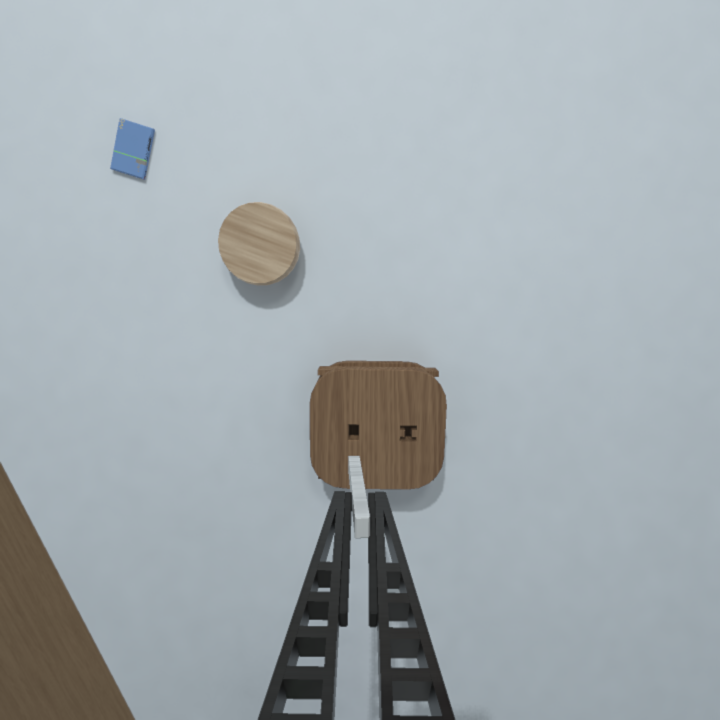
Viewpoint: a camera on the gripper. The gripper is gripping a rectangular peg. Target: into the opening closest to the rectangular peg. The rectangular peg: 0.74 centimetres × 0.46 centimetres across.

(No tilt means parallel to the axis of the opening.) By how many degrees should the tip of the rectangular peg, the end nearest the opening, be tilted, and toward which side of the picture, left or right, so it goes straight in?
4° to the right
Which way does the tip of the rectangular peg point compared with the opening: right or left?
Left
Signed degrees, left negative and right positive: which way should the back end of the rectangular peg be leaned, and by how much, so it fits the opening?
-4°
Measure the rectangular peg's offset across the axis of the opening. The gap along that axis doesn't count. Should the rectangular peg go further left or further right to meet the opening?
left
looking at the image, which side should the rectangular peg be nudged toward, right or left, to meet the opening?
left
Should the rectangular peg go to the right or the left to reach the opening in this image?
The left
